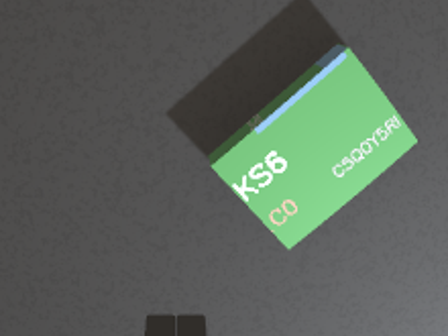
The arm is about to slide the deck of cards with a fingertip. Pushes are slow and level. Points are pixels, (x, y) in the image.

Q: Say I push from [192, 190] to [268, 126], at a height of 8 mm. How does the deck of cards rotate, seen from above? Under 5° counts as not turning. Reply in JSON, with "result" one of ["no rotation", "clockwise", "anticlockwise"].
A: {"result": "clockwise"}
